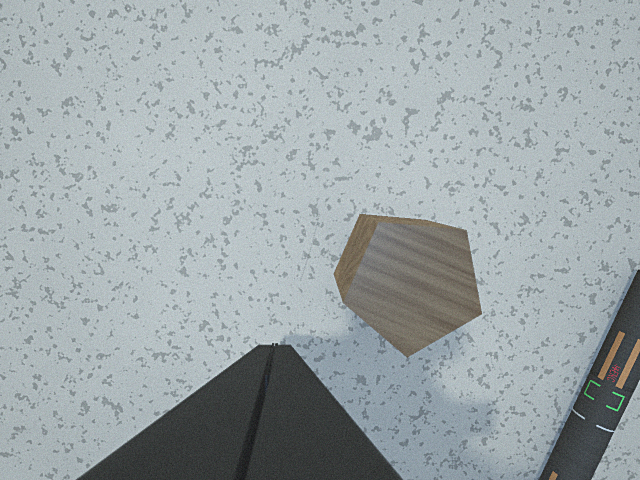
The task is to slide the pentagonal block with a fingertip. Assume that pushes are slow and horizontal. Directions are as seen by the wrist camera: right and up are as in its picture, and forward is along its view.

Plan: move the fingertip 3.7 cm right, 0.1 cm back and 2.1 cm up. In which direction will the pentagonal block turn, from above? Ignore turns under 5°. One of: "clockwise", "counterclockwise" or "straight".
straight

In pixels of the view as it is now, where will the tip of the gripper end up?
(387, 296)

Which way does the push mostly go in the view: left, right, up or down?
right

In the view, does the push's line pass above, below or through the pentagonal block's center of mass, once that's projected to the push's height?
Through it

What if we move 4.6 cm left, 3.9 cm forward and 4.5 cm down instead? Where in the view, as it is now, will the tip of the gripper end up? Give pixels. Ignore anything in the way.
(177, 438)
